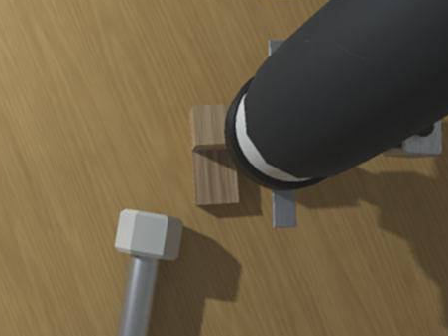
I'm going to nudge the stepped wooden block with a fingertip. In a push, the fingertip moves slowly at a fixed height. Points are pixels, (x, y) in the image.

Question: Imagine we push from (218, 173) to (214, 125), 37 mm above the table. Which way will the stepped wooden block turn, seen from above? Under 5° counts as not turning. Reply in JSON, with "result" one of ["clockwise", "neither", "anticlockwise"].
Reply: {"result": "neither"}
